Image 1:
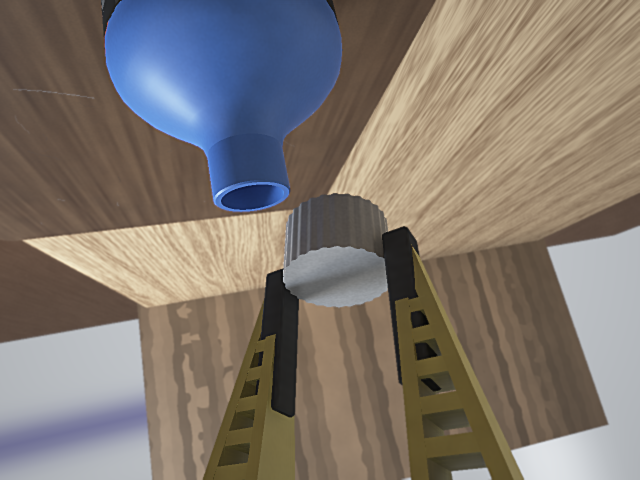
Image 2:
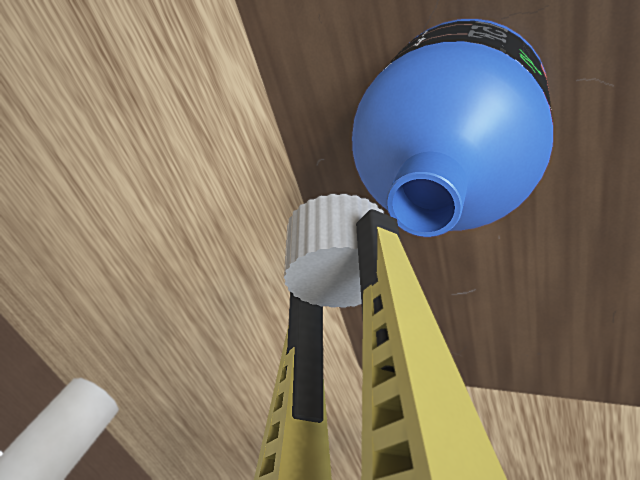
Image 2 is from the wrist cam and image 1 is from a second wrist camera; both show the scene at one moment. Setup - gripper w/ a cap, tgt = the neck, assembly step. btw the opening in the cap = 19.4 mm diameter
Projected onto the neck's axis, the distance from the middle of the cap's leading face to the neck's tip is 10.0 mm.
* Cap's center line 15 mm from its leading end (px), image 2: (339, 280)
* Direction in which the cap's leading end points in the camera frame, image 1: [0.00, -0.78, 0.62]
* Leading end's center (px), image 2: (337, 229)
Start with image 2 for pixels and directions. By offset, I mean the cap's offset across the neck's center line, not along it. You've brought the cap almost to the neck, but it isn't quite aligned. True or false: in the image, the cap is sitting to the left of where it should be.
True
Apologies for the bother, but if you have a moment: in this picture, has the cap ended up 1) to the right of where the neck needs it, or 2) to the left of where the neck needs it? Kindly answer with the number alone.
2
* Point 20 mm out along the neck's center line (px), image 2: (405, 254)
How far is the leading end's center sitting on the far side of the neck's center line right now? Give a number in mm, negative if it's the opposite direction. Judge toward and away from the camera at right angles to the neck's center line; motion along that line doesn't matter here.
10.0
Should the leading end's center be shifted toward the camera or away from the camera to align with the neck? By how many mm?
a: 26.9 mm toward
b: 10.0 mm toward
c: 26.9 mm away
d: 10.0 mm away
b
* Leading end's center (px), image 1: (336, 228)
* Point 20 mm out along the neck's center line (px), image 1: (266, 278)
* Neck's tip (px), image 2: (422, 206)
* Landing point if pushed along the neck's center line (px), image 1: (328, 191)
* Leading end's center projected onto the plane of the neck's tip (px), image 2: (349, 208)
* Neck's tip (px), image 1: (252, 197)
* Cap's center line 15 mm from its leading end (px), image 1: (338, 279)
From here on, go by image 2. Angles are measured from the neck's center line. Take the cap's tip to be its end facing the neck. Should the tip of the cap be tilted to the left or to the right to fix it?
The tip should be tilted to the right.
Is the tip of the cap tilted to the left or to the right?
The tip is tilted to the left.
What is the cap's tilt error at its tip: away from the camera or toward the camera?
The tip is off by 9° toward the camera.
